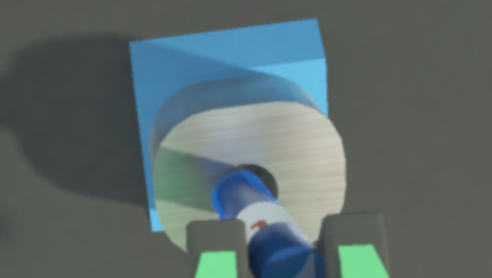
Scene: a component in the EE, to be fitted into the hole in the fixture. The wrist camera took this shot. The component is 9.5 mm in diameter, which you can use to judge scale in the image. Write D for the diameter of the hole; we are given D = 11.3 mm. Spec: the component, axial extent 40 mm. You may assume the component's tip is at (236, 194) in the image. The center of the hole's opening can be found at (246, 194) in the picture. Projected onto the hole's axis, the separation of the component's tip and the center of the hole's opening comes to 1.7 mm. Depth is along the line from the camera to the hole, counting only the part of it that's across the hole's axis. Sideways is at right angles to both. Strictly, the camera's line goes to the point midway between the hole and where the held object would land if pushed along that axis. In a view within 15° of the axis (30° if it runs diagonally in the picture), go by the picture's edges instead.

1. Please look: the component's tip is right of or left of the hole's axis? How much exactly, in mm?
left, 1.7 mm
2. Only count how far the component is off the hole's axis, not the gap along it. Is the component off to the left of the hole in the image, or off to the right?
It's off to the left.
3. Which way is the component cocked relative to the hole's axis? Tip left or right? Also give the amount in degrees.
left, 5°
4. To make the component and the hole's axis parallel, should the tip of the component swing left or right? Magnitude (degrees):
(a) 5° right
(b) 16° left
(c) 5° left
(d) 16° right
a
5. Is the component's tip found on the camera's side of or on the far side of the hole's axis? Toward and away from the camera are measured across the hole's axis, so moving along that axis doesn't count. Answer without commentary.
camera's side
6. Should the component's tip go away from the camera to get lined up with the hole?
yes
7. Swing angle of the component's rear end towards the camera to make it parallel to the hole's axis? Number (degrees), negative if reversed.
-1
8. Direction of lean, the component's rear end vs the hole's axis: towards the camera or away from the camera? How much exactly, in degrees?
towards, 1°
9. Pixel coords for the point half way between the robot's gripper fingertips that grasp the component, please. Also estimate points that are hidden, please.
(280, 240)
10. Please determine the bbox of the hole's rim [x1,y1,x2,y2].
[214, 163, 278, 223]
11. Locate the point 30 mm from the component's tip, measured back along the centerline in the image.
(276, 252)
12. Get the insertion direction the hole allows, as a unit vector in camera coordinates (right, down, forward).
[-0.02, -0.42, 0.91]
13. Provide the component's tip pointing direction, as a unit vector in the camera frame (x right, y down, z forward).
[-0.10, -0.38, 0.92]
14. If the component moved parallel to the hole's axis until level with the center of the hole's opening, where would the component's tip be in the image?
(235, 191)
